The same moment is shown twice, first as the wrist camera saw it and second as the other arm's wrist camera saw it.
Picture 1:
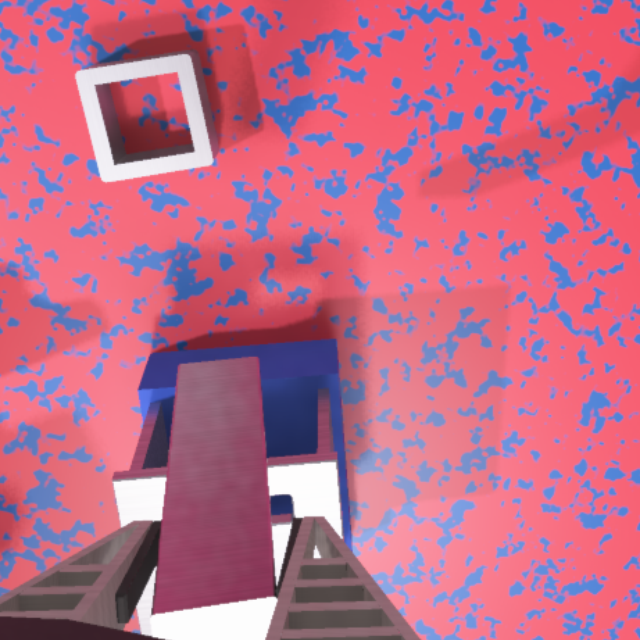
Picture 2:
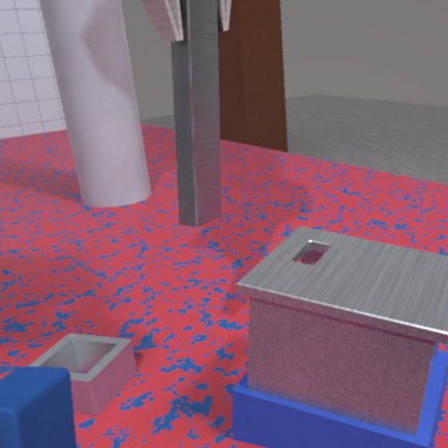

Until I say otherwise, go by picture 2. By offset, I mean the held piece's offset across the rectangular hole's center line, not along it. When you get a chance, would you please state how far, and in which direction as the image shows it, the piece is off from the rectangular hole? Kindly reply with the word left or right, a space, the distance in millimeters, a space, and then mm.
left 39 mm
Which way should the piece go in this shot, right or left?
It should go right.
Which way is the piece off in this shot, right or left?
It's off to the left.
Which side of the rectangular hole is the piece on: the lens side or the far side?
the far side
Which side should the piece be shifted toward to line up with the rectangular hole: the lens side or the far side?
the lens side
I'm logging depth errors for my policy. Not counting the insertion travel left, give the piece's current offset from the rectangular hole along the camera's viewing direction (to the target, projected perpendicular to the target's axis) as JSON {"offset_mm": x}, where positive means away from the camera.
{"offset_mm": 14}
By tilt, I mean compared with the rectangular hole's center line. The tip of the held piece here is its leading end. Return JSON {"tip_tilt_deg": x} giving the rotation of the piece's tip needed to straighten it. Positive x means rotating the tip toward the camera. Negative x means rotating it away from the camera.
{"tip_tilt_deg": -7}
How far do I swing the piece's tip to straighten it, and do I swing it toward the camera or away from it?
7°, away from the camera
